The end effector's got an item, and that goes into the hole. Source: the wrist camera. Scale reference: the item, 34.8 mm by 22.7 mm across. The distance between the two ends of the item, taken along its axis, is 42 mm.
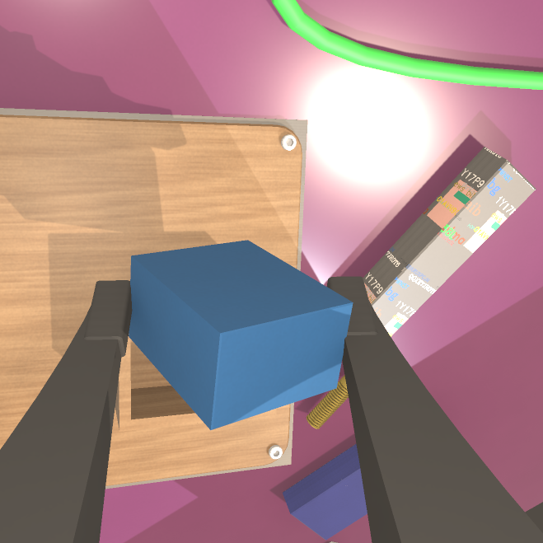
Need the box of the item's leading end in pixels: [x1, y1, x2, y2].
[128, 239, 247, 336]
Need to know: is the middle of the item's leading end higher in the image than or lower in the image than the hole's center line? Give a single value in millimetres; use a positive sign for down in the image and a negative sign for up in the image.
-26.2
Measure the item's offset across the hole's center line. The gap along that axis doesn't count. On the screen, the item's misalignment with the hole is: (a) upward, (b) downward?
(a) upward
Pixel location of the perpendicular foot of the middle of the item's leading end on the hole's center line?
(207, 376)
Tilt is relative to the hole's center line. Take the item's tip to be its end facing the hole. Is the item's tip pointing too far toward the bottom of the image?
No
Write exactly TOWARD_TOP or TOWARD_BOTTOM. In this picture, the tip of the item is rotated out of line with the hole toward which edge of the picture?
TOWARD_TOP
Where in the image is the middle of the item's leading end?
(189, 286)
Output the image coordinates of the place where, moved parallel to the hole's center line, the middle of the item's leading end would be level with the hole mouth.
(184, 280)
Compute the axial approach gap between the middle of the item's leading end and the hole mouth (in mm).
7.5
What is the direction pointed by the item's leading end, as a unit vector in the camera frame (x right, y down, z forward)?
[-0.54, -0.36, 0.76]
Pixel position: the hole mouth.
(201, 366)
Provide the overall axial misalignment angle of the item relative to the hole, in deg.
21
